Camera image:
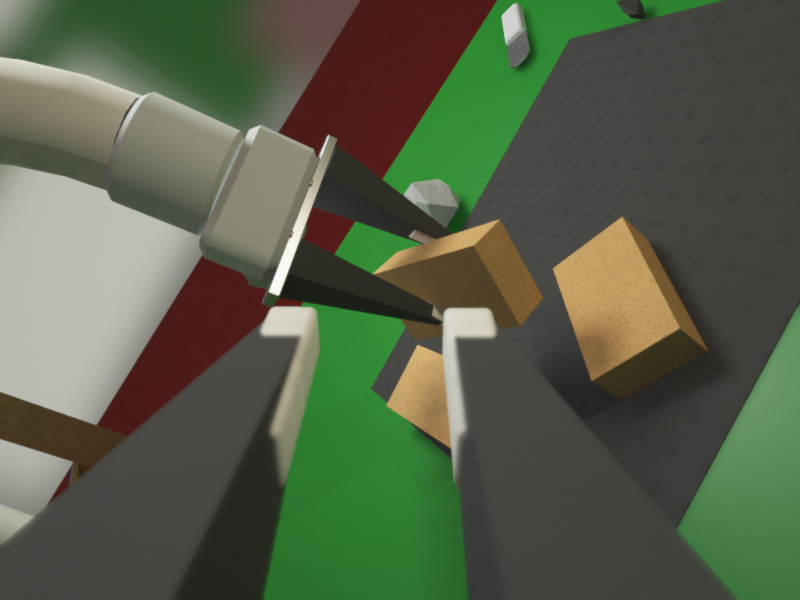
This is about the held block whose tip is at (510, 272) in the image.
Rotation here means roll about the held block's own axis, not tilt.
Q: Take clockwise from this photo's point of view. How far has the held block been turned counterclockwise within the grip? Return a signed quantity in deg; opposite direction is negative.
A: -28
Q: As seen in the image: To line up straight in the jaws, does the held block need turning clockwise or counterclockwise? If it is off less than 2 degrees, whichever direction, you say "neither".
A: Counterclockwise
